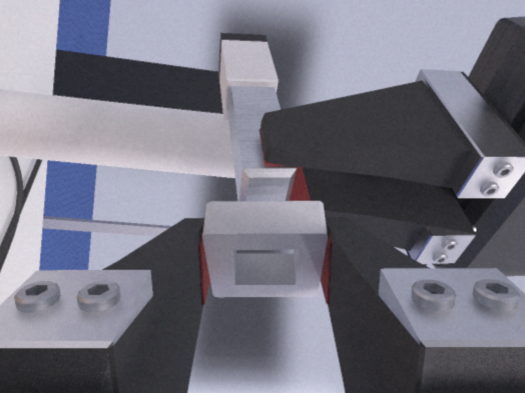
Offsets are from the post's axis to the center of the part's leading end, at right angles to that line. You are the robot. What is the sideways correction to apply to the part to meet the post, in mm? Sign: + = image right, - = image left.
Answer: +3 mm
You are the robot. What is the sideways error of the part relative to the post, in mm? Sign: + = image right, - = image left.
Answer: -3 mm
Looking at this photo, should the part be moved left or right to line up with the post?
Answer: It should be moved right.
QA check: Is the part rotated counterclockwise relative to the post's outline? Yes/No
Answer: Yes
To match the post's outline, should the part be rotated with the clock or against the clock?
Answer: with
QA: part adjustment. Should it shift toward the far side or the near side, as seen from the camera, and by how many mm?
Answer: Near side, 2 mm
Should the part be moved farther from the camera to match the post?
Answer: No
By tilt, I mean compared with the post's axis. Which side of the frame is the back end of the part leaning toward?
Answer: Left
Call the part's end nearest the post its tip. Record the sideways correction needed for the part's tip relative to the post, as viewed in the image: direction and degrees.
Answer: Left, 7.2°
